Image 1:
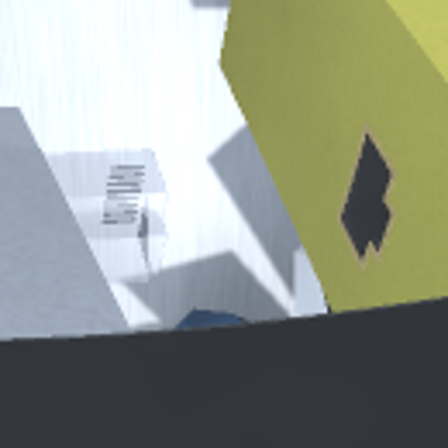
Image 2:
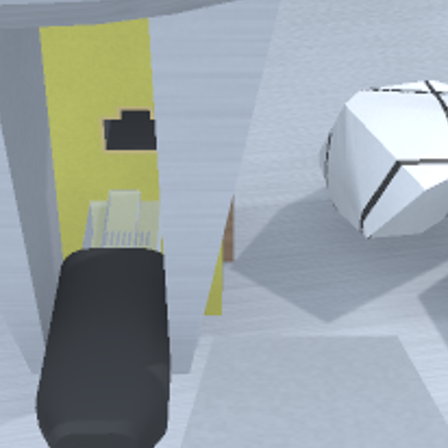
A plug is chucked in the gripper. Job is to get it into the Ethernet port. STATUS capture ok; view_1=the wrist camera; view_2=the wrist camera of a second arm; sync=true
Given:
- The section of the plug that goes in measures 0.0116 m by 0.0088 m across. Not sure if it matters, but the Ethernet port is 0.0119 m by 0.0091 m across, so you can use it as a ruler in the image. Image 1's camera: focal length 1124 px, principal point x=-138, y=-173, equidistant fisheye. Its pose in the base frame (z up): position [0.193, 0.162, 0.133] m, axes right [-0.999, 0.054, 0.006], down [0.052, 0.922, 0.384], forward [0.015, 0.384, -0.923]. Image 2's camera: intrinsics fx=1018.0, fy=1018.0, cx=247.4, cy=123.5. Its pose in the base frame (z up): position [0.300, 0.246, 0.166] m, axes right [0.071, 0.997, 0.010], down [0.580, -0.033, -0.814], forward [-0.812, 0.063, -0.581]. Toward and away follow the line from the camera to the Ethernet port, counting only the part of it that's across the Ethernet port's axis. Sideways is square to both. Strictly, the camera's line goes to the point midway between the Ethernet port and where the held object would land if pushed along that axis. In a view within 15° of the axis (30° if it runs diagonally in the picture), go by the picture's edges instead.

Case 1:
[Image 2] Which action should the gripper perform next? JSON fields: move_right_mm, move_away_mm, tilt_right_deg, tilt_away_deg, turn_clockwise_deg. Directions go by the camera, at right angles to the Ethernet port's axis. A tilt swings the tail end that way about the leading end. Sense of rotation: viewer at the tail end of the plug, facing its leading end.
{"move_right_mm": 0.0, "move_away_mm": 0.0, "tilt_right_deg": 0, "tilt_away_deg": 0, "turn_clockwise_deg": 0}
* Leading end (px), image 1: x=152, y=215
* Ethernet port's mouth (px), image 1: x=365, y=197
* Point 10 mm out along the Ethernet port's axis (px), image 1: x=275, y=206
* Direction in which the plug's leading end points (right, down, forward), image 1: [1.00, 0.00, 0.01]
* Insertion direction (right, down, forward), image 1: [1.00, 0.00, 0.01]
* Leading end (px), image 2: x=126, y=215
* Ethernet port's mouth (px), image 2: x=136, y=134
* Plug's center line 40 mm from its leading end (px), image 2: x=103, y=408
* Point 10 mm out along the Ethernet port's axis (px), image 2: x=132, y=168
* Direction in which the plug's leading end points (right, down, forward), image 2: [-0.02, -0.58, 0.81]
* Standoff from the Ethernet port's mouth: 23 mm
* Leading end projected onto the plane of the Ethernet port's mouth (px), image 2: x=136, y=135
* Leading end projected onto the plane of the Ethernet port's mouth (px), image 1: x=365, y=197
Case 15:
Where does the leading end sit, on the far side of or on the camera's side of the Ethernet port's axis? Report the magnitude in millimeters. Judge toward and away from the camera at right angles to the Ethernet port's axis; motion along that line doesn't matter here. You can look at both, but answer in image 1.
0 mm
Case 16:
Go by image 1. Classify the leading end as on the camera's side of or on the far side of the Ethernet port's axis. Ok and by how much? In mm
0 mm
